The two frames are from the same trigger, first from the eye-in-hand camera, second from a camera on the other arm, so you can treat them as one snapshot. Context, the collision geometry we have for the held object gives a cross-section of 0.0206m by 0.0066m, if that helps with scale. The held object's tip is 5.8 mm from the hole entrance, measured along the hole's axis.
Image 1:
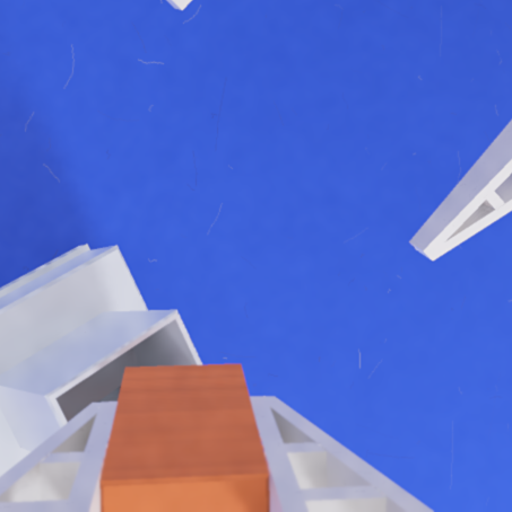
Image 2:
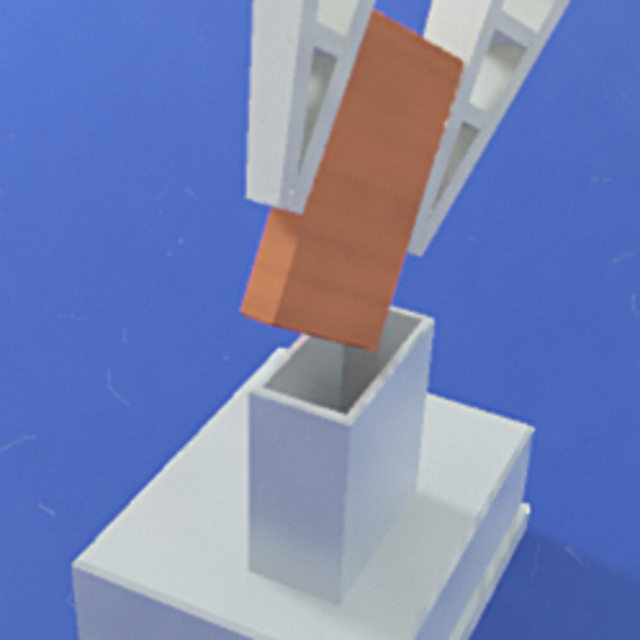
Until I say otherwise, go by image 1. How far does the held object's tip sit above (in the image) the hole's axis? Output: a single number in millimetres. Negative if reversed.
2.0
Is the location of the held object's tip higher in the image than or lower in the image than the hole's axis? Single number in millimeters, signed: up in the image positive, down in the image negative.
2.0
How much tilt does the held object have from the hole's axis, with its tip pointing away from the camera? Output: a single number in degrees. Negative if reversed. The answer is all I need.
27.7
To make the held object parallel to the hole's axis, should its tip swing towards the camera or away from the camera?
Towards
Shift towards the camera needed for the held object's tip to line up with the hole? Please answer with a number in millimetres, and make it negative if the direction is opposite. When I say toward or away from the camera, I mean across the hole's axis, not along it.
6.7
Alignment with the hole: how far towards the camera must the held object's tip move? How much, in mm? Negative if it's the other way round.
6.7
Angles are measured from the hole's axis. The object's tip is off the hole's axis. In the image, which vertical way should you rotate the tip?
Down
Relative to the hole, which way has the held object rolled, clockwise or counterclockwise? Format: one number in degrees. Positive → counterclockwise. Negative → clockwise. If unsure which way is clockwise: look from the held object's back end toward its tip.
-24.0
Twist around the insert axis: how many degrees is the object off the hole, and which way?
24.0°, clockwise
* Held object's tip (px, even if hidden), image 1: x=183, y=382
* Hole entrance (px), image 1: x=134, y=387
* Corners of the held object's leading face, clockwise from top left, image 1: x=128, y=368, x=238, y=365, x=238, y=395, x=128, y=399
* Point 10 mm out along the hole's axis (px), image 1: x=161, y=391
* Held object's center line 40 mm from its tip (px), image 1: x=185, y=495
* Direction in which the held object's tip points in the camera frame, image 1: [-0.07, -0.06, 1.00]
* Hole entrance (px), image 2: x=346, y=351
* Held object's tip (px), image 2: x=309, y=334
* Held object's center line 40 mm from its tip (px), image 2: x=396, y=48
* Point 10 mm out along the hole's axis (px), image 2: x=349, y=291
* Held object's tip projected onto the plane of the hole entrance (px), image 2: x=308, y=369
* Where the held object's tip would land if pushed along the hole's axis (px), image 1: x=167, y=380
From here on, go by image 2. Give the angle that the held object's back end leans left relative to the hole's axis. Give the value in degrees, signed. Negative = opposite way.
-14.1
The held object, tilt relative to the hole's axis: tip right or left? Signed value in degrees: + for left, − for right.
14.1
